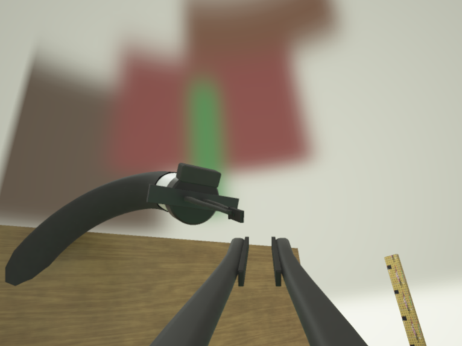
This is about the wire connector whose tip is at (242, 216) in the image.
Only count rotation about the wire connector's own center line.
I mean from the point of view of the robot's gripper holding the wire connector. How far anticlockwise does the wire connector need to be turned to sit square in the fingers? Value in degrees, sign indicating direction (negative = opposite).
+10
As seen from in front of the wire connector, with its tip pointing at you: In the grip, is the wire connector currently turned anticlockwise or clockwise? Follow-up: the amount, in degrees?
anticlockwise, 10°
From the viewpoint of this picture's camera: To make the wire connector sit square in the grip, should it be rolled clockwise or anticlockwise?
clockwise
